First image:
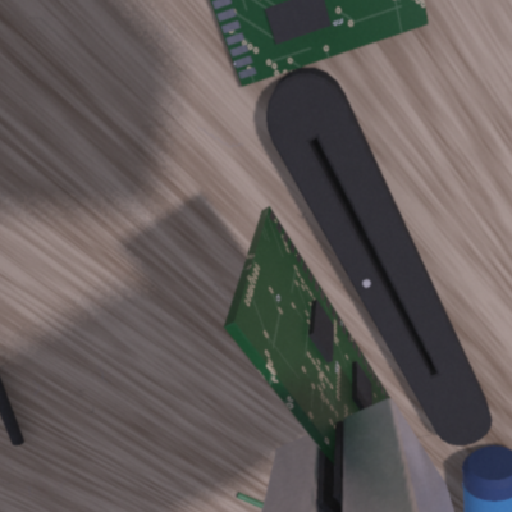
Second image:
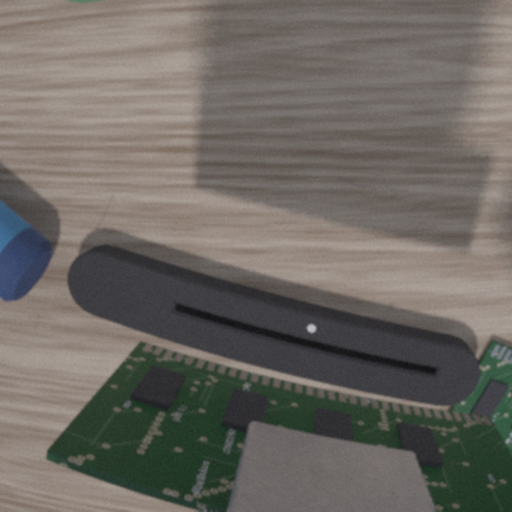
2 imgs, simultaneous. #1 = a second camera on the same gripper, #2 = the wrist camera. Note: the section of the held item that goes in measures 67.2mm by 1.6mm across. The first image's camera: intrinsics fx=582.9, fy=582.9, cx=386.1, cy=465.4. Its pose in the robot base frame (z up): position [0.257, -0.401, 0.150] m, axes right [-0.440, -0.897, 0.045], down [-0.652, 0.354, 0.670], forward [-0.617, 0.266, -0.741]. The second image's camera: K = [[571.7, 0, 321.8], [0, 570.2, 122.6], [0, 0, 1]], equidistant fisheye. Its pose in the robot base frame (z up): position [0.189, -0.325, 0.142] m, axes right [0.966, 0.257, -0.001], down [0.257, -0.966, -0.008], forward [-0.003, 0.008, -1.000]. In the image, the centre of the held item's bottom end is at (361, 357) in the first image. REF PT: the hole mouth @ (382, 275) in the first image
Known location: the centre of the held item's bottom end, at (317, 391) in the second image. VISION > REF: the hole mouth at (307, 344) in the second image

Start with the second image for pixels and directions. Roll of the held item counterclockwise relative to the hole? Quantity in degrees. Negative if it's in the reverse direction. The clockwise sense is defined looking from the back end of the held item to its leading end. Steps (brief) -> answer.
Across its leading end, its midline runs from (146, 346) to (482, 418)
Matched to the hole, that would run from (147, 343) to (481, 421)
So it's rolled about 1° counterclockwise
Answer: +1

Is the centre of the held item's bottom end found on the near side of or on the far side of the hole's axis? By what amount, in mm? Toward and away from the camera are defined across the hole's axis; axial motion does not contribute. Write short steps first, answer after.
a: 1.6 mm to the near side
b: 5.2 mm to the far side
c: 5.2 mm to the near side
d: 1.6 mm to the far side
The second image: leading end at (317, 391), hole at (307, 344)
The first image: leading end at (361, 357), hole at (382, 275)
Let g be the gap along the axis, d the offset away from the second image's camera, and s the offset to the right in the second image
s ≈ 2.7 mm
In the second image it looks 8.7 mm out along the axis: 0.37 g + 0.93 d - 0.02 s = 8.7
In the first image it looks 15.6 mm out along the axis: 0.41 g - 0.5 d - 0.76 s = 15.6
Solving: g = 36.7 mm, d = -5.2 mm
Answer: c
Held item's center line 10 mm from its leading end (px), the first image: (362, 385)
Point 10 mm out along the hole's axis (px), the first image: (384, 293)
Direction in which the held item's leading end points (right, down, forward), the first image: [-0.05, -0.67, 0.74]
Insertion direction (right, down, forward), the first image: [-0.05, -0.67, 0.74]
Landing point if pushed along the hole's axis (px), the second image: (318, 325)
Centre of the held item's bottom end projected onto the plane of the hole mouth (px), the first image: (359, 279)

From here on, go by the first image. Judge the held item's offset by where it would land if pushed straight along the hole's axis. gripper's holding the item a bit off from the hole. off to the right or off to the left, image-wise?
to the left
